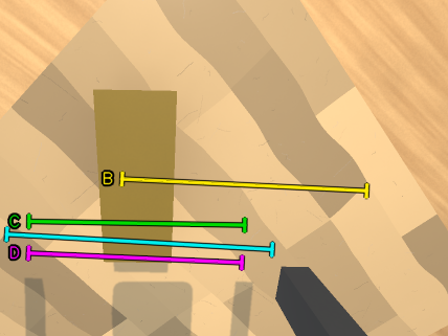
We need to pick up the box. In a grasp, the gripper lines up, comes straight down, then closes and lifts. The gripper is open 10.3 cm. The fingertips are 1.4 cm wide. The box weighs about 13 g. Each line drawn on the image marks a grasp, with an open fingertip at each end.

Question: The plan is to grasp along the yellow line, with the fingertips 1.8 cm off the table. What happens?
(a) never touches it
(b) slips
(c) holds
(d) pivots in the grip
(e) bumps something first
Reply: e
